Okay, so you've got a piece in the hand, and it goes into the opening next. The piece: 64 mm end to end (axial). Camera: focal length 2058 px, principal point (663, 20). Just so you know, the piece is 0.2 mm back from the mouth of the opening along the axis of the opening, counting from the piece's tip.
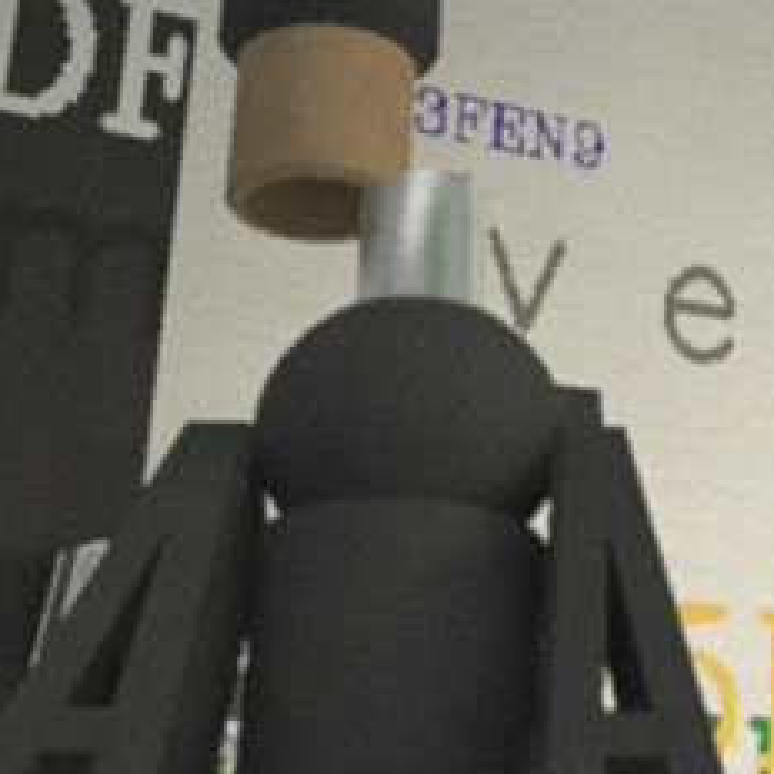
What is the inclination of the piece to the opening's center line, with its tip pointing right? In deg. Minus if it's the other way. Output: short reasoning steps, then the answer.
Tip at (427, 195)
30 mm back along its center line: (393, 695)
If it were straight, that would be at (401, 697)
The difference has a component of 8.3 px left
At about 18.6 px/mm, that's 8.3 / 18.6 = 0.4 mm
Its back end leans asin(0.4 / 30) = 1° that way, so its tip points right
So: 1
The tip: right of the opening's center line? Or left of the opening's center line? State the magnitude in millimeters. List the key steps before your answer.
Tip at (427, 195), opening at (316, 208)
Gap along the axis ≈ 0.2 mm
Pushed straight in, it lands at (427, 192)
Its miss has a component of 110.0 px right
Scale that way ≈ 16.27 px/mm
Offset = 110.0 / 16.27 = 6.8 mm
So: 6.8 mm right
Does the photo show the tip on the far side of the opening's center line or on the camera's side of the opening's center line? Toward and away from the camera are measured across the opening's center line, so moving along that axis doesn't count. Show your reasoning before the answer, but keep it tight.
Tip at (427, 195), opening at (316, 208)
Gap along the axis ≈ 0.2 mm
Pushed straight in, it lands at (427, 192)
Its miss has a component of 22.4 px towards the camera
Scale that way ≈ 6.87 px/mm
Offset = 22.4 / 6.87 = 3.3 mm
So: Camera's side
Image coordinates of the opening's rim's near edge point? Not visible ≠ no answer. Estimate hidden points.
(316, 177)
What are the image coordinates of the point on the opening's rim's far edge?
(315, 237)
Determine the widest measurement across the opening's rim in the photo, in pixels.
144
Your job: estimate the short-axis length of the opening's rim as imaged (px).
60
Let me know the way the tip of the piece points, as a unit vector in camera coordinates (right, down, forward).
[0.00, -0.86, 0.51]
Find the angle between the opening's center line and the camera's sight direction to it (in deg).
65
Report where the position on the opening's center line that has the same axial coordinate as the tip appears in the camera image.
(315, 211)
